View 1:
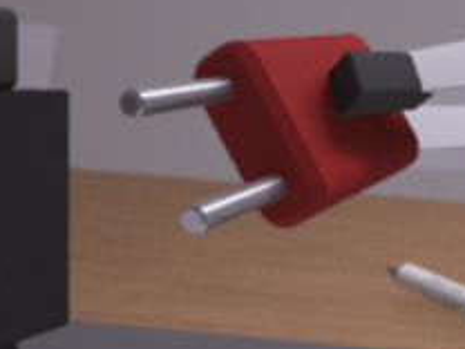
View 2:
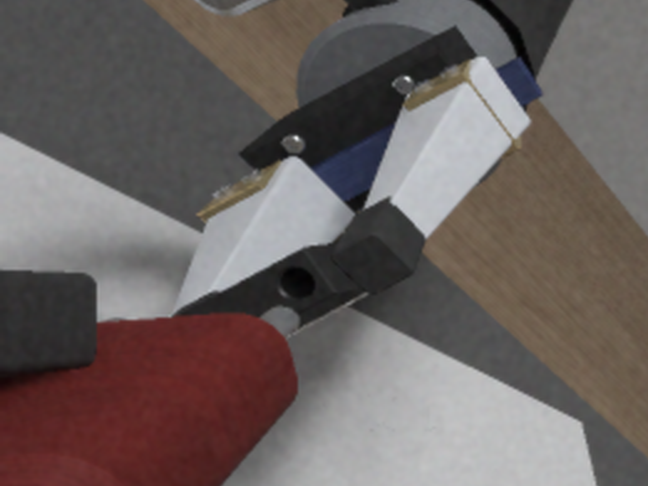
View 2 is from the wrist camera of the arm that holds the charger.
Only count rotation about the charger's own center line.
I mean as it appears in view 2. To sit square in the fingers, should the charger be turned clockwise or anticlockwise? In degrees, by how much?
5.3° clockwise
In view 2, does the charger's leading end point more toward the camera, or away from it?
Away
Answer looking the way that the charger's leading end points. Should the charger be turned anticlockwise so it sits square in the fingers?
No
